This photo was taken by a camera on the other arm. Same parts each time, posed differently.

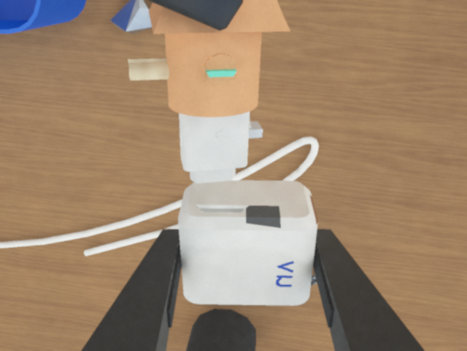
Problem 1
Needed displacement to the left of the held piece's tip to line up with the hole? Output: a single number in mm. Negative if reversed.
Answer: -2.0
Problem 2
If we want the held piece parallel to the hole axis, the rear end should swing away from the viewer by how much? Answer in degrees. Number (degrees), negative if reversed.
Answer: 1
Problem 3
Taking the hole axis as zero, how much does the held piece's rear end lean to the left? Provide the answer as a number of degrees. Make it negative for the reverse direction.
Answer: -1
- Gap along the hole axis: 8.1 mm

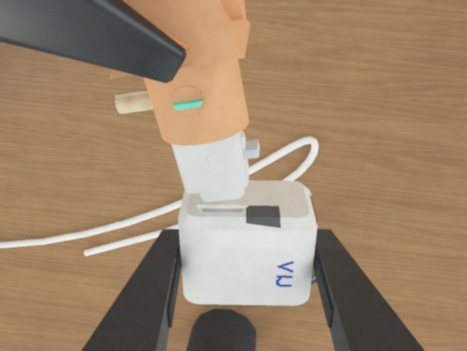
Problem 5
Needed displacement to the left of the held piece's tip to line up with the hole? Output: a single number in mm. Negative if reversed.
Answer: 0.1
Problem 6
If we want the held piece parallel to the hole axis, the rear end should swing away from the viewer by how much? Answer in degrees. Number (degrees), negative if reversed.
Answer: 4
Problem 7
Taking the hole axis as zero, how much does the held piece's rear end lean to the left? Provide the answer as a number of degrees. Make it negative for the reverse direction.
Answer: 11
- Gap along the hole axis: 4.1 mm

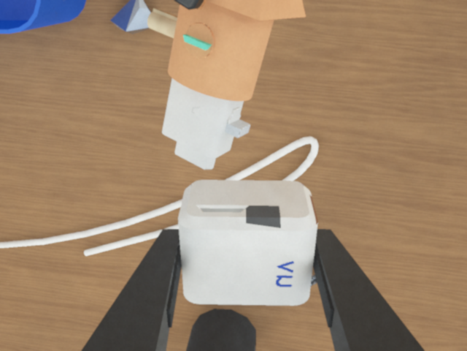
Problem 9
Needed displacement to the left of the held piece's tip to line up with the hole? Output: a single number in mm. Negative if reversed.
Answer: -7.0
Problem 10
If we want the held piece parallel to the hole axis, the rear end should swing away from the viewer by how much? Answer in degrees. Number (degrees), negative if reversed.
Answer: 2
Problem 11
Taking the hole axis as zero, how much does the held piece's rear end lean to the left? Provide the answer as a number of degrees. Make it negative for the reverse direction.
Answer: -14
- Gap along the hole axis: 13.3 mm

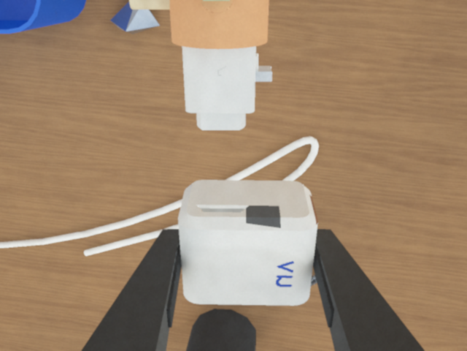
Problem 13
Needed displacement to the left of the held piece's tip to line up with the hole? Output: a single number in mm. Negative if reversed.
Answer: 0.0
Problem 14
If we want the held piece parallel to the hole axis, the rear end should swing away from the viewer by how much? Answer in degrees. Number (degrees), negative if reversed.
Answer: 0
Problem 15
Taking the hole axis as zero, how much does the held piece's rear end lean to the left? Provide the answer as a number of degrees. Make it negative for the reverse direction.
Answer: 0
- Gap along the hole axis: 21.3 mm
